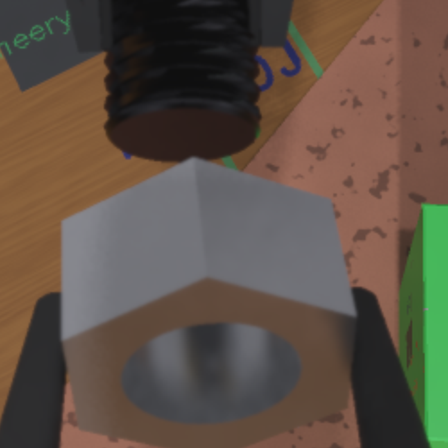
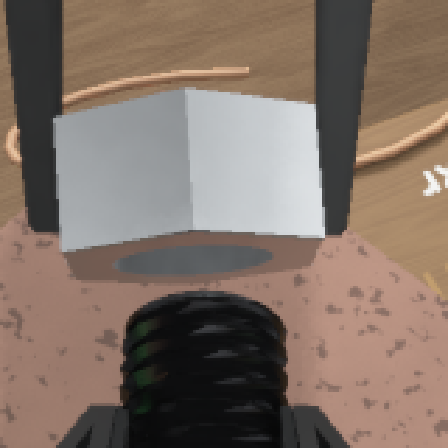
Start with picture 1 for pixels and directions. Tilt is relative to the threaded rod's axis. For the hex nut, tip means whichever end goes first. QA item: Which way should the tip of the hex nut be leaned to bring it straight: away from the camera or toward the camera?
The tip should be leaned 22° toward the camera.
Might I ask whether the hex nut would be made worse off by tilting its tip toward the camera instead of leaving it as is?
No
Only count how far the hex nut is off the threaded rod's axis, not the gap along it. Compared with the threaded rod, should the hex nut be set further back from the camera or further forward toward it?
Further forward
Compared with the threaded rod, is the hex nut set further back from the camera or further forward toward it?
Further back
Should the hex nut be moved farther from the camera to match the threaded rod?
No
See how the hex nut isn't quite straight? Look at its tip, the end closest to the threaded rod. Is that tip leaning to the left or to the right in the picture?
Left
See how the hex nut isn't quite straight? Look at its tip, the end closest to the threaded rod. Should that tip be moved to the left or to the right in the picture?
Right
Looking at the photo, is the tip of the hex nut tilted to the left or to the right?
To the left.
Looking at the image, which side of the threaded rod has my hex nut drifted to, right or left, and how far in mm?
Right, 1.6 mm
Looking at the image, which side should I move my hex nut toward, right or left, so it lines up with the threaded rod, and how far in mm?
Left, 1.6 mm
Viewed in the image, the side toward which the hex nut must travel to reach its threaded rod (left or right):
Left
